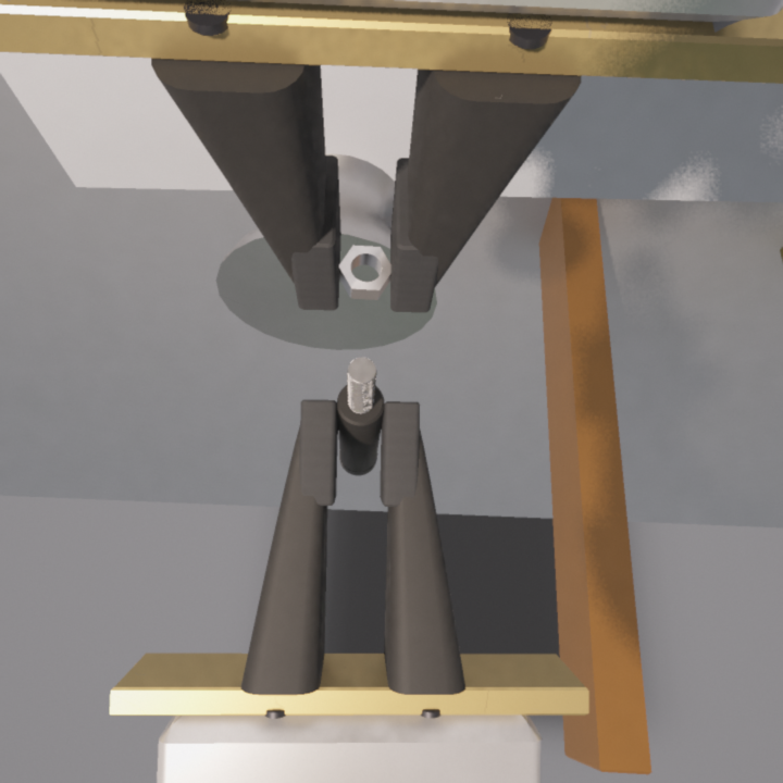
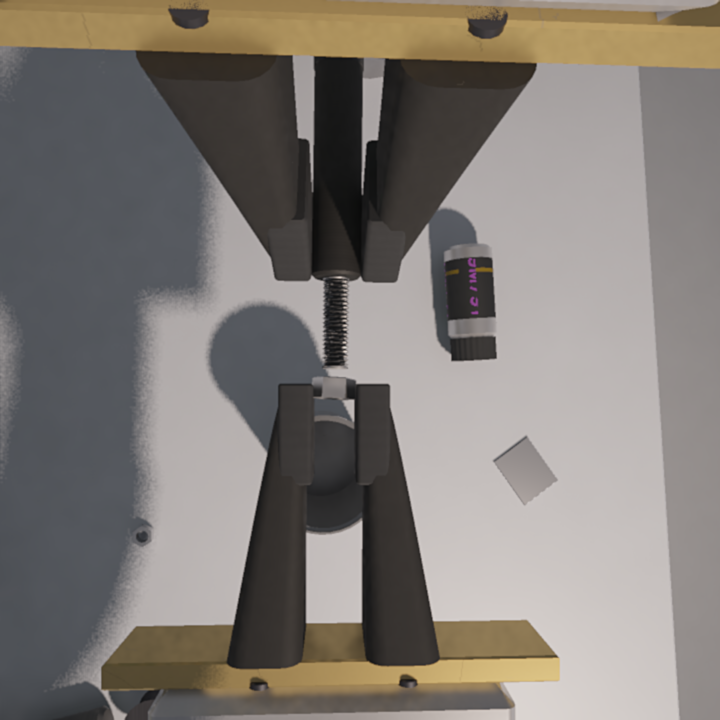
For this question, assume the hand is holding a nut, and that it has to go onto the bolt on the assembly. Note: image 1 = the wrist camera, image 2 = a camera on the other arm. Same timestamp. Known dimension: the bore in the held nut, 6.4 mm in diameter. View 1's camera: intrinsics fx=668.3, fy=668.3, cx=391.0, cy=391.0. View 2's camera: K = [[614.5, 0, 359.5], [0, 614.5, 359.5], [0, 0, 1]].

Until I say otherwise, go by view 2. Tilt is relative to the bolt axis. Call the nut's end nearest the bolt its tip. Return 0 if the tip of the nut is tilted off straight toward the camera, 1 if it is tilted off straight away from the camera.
1
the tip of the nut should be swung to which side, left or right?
left
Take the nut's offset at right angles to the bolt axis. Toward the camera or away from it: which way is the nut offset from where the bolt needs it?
Away
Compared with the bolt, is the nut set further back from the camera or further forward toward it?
Further back
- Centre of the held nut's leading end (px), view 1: (364, 278)
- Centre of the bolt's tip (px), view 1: (362, 369)
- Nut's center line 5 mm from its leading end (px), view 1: (366, 267)
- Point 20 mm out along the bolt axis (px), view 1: (364, 327)
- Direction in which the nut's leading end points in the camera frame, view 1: [-0.10, 0.28, 0.96]
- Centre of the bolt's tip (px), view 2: (335, 368)
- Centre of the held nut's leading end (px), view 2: (334, 378)
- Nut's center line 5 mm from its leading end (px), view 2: (333, 398)
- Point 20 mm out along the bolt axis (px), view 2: (334, 461)
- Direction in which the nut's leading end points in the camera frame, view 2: [0.05, -0.99, 0.13]
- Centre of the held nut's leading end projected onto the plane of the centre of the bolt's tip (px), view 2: (334, 372)
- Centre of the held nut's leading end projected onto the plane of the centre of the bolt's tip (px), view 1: (364, 281)
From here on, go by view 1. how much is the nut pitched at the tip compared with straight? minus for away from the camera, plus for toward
-3.5°
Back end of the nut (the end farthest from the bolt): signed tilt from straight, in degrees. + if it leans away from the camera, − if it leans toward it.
-3.5°
